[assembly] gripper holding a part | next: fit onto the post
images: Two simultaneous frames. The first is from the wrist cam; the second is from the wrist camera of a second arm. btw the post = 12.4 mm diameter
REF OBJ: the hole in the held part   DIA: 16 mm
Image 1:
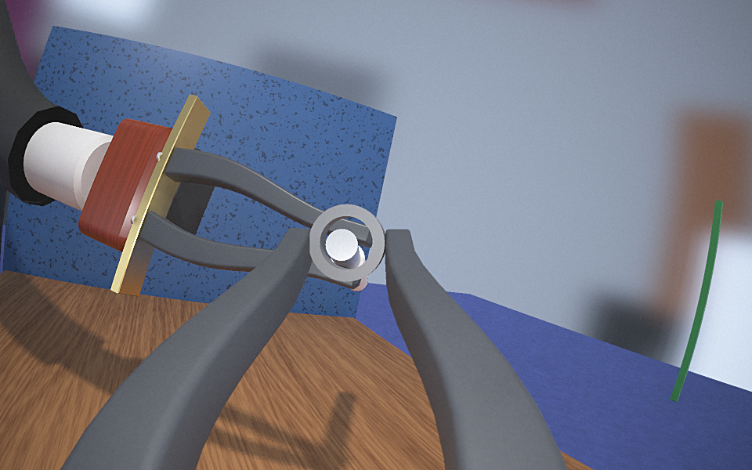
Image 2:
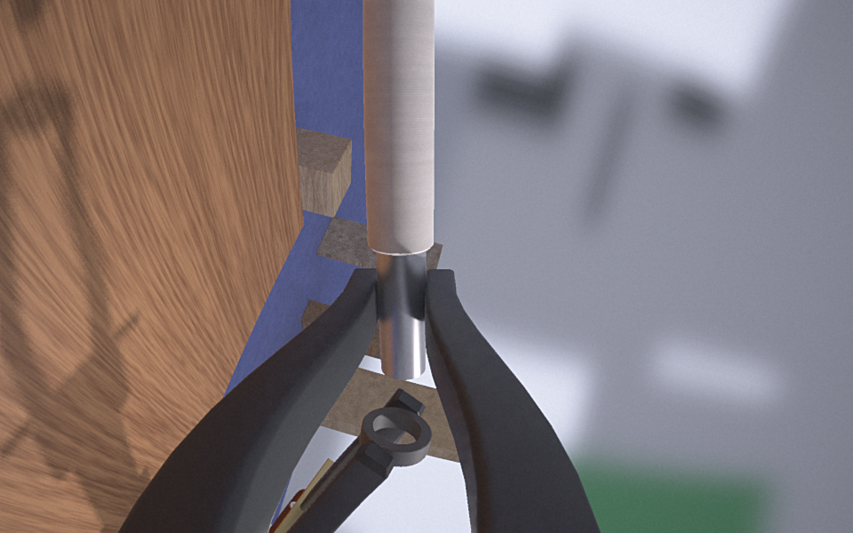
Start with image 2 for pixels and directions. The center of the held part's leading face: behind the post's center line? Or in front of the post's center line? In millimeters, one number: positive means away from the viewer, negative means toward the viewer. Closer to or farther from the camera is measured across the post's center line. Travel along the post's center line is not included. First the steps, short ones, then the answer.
Leading end at (397, 427), post at (403, 367)
Gap along the axis ≈ 28.1 mm
Pushed straight on, it lands at (394, 355)
Its miss has a component of 11.9 px away from the viewer
Scale that way ≈ 1.9 px/mm
Offset = 11.9 / 1.9 = 6.3 mm
Answer: 6.3

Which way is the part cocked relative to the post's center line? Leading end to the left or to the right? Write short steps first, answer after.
Leading end at (397, 427)
10 mm back along its center line: (392, 450)
If it were straight, that would be at (398, 449)
The difference has a component of 6.2 px to the left
At about 2.98 px/mm, that's 6.2 / 2.98 = 2.1 mm
Its back end leans asin(2.1 / 10) = 12° that way, so its leading end points to the right
Answer: right

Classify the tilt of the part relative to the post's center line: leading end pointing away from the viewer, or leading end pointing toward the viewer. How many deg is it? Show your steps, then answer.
Leading end at (397, 427)
10 mm back along its center line: (392, 450)
If it were straight, that would be at (398, 449)
The difference has a component of 0.7 px toward the viewer
At about 2.02 px/mm, that's 0.7 / 2.02 = 0.3 mm
Its back end leans asin(0.3 / 10) = 2° that way, so its leading end points away from the viewer
Answer: 2° away

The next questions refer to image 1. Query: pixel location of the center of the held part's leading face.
(349, 243)

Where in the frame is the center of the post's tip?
(341, 244)

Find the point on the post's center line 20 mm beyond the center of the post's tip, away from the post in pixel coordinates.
(336, 233)

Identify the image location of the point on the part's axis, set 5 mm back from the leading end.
(346, 242)

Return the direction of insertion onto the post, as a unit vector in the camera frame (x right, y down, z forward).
[-0.01, 0.21, 0.98]

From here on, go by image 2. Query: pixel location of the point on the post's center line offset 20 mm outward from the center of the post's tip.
(405, 421)

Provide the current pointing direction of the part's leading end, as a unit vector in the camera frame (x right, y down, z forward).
[0.21, -0.93, -0.31]

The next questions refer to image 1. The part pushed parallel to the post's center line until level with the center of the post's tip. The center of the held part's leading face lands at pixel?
(354, 256)

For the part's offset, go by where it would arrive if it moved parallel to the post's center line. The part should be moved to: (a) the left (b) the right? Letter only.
a

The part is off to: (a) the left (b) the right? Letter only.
b

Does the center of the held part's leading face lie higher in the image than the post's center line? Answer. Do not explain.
no

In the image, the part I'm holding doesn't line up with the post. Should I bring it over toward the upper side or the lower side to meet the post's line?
upper
